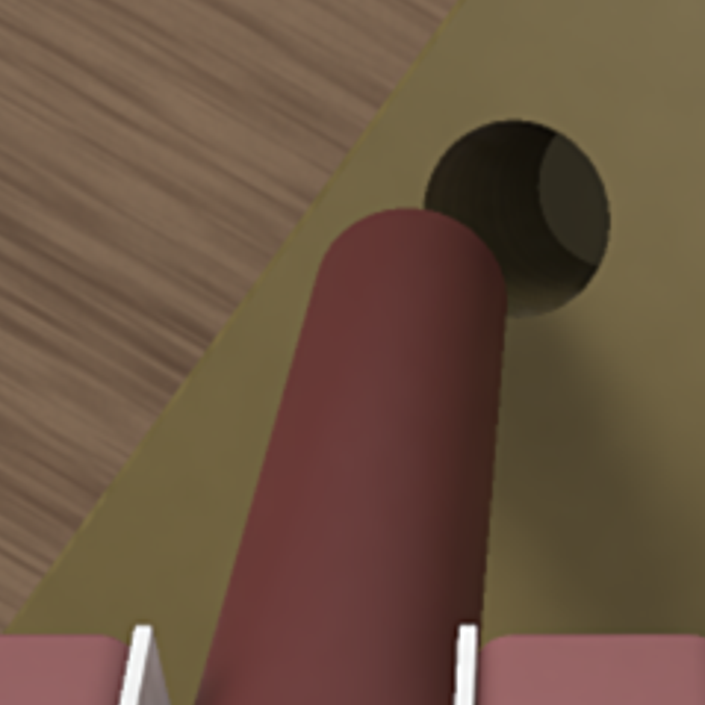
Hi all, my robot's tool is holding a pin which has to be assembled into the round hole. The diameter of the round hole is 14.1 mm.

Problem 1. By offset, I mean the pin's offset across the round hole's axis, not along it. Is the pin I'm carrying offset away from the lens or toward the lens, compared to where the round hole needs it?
It's offset away from the lens.
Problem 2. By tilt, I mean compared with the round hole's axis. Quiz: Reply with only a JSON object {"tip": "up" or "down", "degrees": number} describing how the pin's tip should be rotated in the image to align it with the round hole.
{"tip": "down", "degrees": 20}
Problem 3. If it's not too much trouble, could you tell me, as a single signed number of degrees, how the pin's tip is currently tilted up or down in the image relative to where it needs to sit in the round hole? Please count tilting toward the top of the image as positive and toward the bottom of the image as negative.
+20°
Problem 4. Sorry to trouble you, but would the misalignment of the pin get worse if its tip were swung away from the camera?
Yes
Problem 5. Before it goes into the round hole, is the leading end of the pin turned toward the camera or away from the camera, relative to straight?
away
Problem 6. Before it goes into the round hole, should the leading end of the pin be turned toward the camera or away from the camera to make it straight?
toward
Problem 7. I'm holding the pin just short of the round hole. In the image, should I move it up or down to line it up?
up
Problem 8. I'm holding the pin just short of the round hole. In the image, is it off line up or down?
down
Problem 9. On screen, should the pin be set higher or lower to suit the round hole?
higher
